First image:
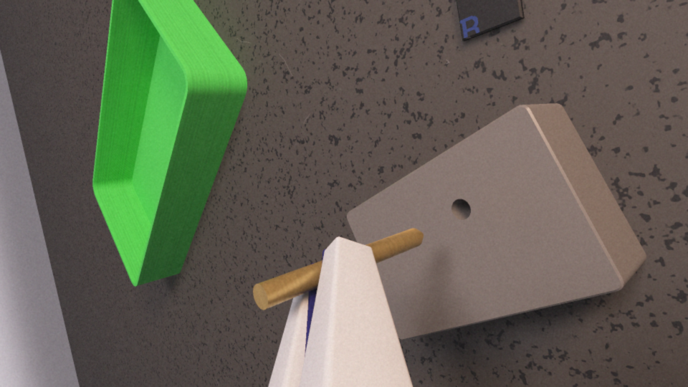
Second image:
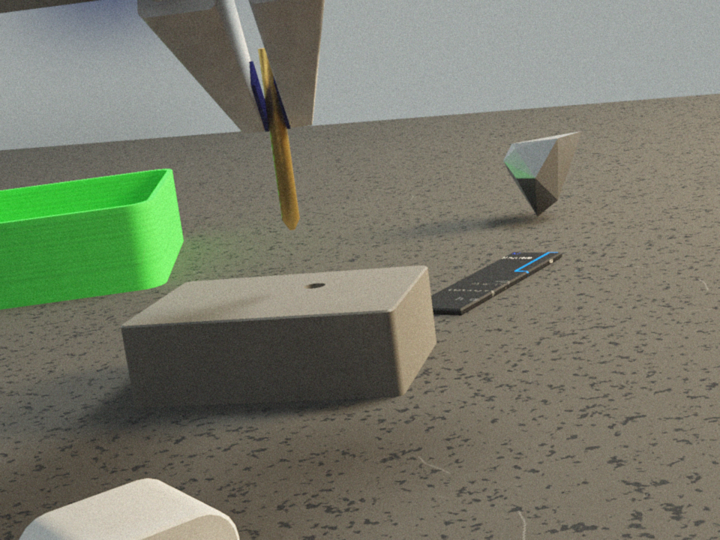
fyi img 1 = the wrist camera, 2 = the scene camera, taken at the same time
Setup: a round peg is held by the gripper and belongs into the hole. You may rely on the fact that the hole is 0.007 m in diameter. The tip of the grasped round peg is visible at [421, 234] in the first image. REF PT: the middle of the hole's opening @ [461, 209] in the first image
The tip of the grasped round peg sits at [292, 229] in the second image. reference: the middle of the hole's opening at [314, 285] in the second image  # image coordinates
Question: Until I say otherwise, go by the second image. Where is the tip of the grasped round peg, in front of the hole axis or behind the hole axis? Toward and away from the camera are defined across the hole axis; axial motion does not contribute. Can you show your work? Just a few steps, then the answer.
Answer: The second image: tip at [292, 229], hole at [314, 285]
The first image: tip at [421, 234], hole at [461, 209]
Let g be the gap along the axis, d the offset away from the second image's camera, and s the offset to the right in the second image
s ≈ -4.5 mm
In the second image it looks 18.4 mm out along the axis: 0.98 g + 0.22 d = 18.4
In the first image it looks 3.2 mm across the axis (down is positive): -0.92 d - 0.4 s = 3.2
Solving: g = 19.1 mm, d = -1.5 mm
Answer: in front
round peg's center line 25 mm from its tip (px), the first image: [364, 256]
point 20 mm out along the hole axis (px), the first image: [425, 222]
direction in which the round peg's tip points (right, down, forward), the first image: [0.71, -0.16, 0.68]
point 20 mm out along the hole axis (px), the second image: [306, 224]
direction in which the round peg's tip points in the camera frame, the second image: [0.13, 0.97, 0.22]
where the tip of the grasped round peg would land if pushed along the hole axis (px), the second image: [300, 288]
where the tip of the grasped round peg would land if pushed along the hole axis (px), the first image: [455, 221]
